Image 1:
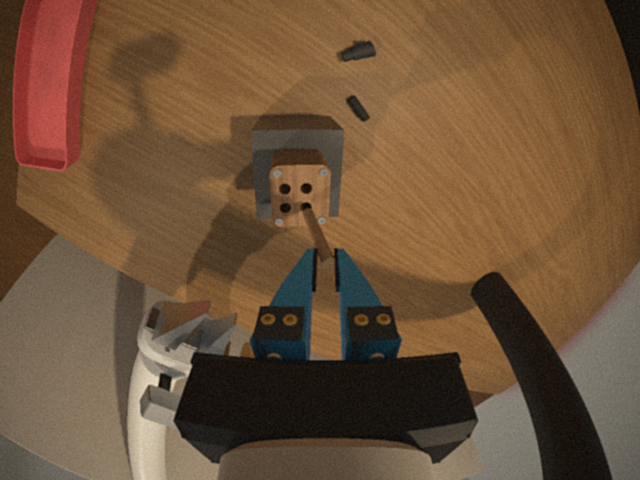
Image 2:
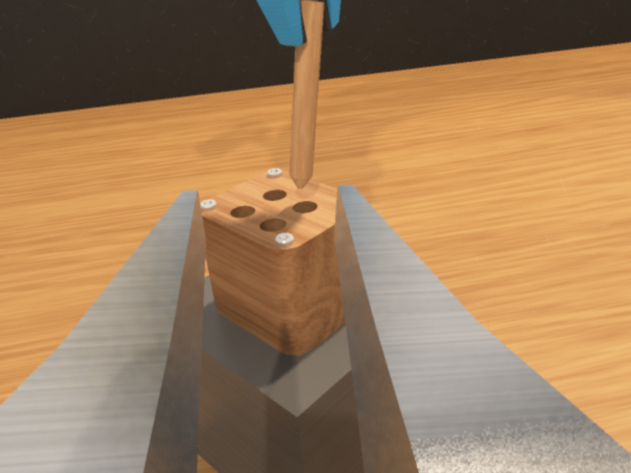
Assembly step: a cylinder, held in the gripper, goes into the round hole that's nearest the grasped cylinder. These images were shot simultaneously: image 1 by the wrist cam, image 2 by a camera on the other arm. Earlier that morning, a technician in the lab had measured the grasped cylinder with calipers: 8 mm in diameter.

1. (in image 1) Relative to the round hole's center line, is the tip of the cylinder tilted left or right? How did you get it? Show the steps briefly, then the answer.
Tip at [306, 209]
50 mm back along its center line: [324, 251]
If it were straight, that would be at [312, 249]
The difference has a component of 10.8 px right
At about 1.69 px/mm, that's 10.8 / 1.69 = 6.4 mm
Its tail end leans asin(6.4 / 50) = 7° that way, so its tip points left
=> left

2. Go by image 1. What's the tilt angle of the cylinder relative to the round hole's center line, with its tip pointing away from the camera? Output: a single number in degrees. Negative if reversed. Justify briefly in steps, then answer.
Tip at [306, 209]
50 mm back along its center line: [324, 251]
If it were straight, that would be at [312, 249]
The difference has a component of 4.7 px away from the camera
At about 1.37 px/mm, that's 4.7 / 1.37 = 3.4 mm
Its tail end leans asin(3.4 / 50) = 4° that way, so its tip points toward the camera
=> -4
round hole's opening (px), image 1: [306, 207]
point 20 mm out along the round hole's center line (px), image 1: [308, 220]
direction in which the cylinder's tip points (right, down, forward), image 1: [-0.26, -0.59, 0.76]
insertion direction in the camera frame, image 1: [-0.13, -0.56, 0.82]
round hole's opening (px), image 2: [305, 207]
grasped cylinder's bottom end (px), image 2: [300, 187]
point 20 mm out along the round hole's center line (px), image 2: [300, 154]
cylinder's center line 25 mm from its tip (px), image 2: [304, 117]
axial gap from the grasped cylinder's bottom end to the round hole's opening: 7.2 mm
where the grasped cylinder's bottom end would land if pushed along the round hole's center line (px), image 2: [301, 205]
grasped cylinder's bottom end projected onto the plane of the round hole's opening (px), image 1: [305, 205]

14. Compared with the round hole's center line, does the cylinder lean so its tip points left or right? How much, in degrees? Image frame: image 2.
left, 8°

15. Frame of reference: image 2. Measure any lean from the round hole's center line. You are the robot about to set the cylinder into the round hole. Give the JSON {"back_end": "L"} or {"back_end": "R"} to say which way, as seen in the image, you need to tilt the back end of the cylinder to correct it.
{"back_end": "L"}
